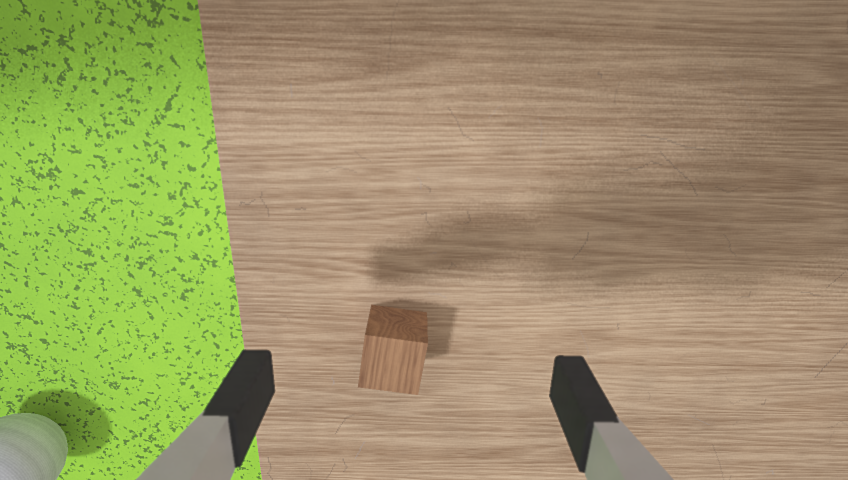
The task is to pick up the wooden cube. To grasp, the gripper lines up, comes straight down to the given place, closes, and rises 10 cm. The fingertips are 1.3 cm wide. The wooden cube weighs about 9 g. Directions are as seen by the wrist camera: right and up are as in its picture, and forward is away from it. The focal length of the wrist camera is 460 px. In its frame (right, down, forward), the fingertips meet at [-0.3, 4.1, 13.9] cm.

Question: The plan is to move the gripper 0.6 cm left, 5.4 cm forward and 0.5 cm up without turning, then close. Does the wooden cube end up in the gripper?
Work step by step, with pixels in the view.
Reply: Open fingertips: [300, 323] and [500, 327]
Their height above the table: 0.9 cm
Way in: clear.
The fingers overlap it by 1.5 cm from their tips.
Width at the pads: 2.5 cm
Once gripped, the pads press on it head-on.
Weight: about 9 g
Center of mass: [393, 348], 1.0 cm horizontally from the middle of where it's gripped
The pads can hold that.
Answer: Yes
